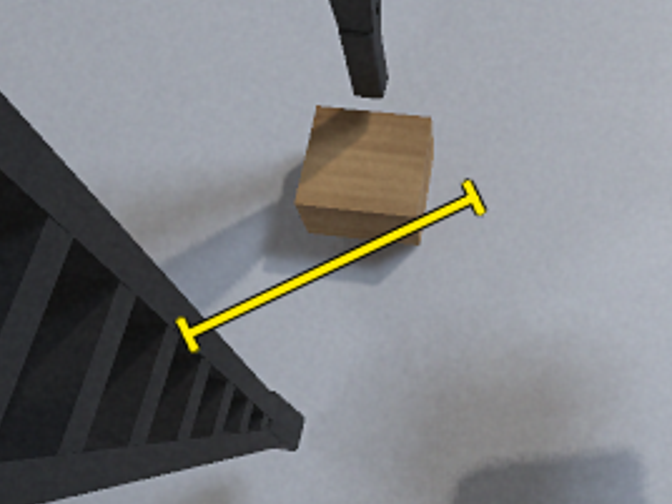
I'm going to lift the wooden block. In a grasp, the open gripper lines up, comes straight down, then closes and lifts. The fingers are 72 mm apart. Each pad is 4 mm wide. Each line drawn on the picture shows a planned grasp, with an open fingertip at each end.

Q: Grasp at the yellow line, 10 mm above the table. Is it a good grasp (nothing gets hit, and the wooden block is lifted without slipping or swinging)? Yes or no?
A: No
